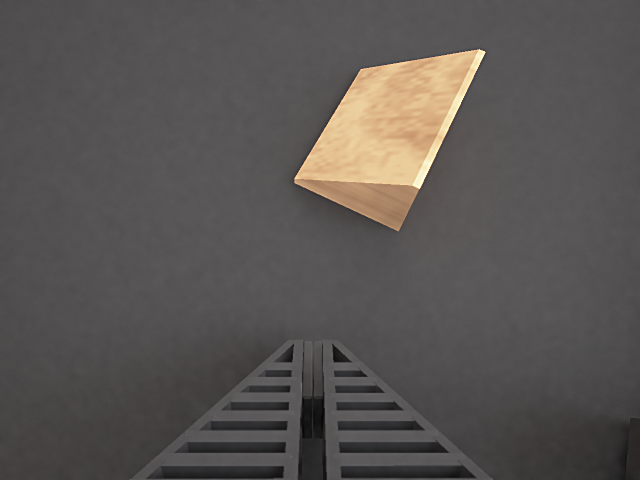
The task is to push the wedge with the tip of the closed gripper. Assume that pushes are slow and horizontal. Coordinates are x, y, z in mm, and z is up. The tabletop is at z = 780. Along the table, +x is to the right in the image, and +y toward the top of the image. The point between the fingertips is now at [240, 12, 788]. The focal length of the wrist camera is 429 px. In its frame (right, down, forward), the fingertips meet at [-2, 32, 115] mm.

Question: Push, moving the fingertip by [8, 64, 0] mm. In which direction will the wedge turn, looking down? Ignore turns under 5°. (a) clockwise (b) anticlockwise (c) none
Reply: a

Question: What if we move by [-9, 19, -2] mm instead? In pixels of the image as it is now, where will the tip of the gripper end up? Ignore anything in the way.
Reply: [283, 291]
